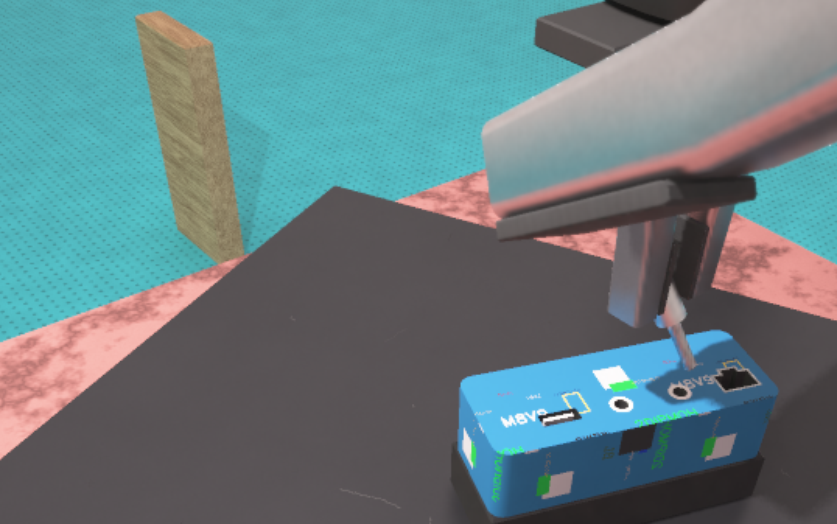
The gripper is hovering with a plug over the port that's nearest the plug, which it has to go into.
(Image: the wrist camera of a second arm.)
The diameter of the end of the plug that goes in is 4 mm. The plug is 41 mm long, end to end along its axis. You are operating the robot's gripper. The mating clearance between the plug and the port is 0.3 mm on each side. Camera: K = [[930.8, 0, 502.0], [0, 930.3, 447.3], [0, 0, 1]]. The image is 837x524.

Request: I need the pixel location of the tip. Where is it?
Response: (691, 367)

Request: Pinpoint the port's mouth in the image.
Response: (679, 392)

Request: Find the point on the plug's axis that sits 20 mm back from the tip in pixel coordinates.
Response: (668, 312)

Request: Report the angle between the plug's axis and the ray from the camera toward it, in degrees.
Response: 60°

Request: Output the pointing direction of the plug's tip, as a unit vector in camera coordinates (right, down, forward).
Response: [0.42, 0.76, 0.49]

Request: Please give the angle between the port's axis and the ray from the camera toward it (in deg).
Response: 52°

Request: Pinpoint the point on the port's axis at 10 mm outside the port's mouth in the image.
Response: (686, 366)

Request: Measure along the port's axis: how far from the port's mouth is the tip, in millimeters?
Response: 10.7 mm

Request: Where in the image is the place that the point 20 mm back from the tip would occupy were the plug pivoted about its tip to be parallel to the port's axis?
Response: (704, 313)

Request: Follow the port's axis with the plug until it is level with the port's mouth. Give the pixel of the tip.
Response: (684, 394)

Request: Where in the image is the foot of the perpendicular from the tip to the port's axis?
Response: (686, 365)

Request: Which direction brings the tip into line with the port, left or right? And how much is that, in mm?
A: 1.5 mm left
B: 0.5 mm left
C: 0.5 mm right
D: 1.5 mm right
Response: A

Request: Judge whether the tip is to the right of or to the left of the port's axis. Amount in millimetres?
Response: Right, 1.5 mm

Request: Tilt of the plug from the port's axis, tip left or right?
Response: Right

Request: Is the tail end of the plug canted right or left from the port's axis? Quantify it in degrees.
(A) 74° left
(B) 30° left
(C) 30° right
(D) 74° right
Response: B
